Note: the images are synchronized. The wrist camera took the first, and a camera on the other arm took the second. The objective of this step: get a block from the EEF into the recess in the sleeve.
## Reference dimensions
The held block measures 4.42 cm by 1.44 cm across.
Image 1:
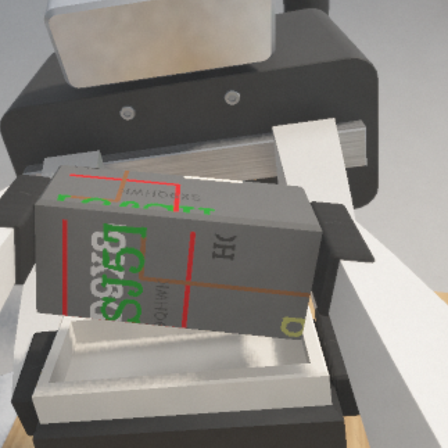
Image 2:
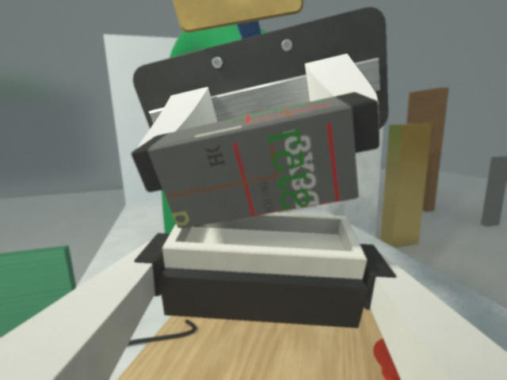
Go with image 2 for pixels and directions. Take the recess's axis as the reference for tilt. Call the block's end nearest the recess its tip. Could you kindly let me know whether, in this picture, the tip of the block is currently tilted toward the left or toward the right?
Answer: The tip is tilted toward the right.

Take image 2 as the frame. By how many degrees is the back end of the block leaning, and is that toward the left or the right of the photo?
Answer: 14°, toward the left.

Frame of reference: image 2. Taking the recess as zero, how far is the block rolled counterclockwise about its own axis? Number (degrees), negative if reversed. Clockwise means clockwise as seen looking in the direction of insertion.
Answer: +1
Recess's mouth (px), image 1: (177, 339)
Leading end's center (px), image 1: (169, 300)
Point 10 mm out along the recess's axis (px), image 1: (168, 294)
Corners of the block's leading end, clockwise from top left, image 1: (61, 267), (283, 289), (295, 339), (41, 313)
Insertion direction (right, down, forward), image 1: [0.18, 0.94, 0.29]
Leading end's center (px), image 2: (265, 202)
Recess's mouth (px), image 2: (264, 229)
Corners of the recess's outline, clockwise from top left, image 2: (190, 211), (340, 219), (354, 251), (174, 241)
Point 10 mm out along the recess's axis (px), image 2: (265, 197)
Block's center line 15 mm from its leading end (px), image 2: (252, 148)
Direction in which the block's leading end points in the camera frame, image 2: [0.22, 0.89, 0.40]
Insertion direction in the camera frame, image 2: [-0.02, 0.90, 0.43]
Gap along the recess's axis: 8.6 mm
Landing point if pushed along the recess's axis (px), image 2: (263, 229)
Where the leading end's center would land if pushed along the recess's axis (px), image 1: (177, 339)

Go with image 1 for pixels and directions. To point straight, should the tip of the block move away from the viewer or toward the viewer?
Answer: toward
